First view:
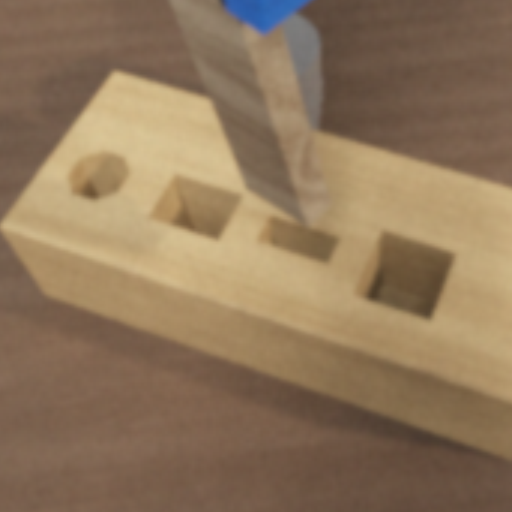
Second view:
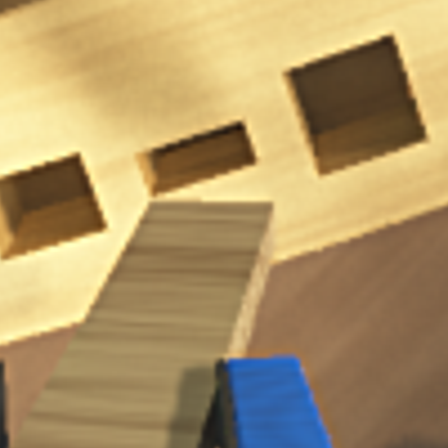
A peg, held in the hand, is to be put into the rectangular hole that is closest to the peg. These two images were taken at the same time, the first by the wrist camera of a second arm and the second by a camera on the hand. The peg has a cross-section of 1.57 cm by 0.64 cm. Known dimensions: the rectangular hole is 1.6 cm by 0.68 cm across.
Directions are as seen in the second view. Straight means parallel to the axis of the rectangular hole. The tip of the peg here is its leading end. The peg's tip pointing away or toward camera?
toward

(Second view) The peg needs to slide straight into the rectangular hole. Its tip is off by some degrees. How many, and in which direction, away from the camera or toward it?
3 degrees, toward the camera.

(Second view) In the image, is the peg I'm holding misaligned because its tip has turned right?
Yes

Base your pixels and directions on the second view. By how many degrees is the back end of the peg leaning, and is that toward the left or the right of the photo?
7°, toward the left.

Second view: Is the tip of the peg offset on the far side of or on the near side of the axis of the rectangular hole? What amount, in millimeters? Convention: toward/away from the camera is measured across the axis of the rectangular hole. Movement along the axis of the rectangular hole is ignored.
far side, 2.7 mm

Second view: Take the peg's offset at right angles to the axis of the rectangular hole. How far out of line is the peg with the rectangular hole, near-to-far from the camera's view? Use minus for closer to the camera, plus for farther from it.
+2.7 mm

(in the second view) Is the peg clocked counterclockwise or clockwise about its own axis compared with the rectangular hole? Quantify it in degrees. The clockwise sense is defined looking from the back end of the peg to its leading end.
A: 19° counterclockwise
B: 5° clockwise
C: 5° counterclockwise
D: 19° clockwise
D

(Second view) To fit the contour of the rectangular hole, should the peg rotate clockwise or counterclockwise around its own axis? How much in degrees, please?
counterclockwise, 19°

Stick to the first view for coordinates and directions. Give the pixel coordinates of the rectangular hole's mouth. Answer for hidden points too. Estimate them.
(298, 239)

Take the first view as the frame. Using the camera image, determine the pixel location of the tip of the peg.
(288, 196)

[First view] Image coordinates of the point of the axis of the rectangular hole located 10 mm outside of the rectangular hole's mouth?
(293, 211)

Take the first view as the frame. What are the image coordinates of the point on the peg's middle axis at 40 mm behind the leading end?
(229, 24)

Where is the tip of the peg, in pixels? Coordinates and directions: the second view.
(212, 224)

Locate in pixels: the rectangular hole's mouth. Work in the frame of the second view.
(196, 159)

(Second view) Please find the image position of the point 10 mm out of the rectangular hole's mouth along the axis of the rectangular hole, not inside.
(194, 179)

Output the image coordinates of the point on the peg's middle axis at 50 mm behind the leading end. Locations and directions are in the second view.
(138, 400)

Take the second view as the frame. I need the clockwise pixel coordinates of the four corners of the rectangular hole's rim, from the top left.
(134, 154), (243, 119), (258, 163), (150, 198)

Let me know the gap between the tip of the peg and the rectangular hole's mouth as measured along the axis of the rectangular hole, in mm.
20.5 mm

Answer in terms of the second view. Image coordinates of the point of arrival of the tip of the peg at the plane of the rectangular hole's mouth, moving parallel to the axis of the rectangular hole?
(215, 179)

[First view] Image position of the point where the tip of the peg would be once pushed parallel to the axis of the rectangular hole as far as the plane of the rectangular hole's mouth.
(298, 255)
